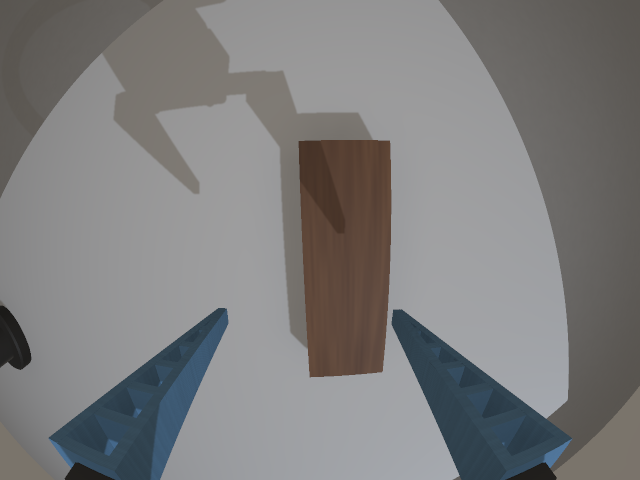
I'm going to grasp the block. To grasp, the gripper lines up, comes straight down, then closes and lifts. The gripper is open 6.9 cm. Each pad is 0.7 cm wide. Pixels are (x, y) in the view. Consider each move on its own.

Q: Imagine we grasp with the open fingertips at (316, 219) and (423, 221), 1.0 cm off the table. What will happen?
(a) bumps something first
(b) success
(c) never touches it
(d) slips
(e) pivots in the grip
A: a

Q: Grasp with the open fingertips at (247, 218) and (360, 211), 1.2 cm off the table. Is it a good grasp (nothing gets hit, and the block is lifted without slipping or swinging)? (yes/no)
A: no

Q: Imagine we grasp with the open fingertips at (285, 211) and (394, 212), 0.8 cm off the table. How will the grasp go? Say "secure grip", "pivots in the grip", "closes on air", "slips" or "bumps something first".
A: secure grip

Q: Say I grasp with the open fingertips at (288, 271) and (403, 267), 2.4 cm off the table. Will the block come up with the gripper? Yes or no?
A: Yes

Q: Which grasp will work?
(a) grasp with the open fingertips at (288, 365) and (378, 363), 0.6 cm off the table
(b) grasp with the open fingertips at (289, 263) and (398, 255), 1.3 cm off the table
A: (b)

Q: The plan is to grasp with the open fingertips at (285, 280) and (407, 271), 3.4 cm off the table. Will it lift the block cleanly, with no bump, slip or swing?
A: No
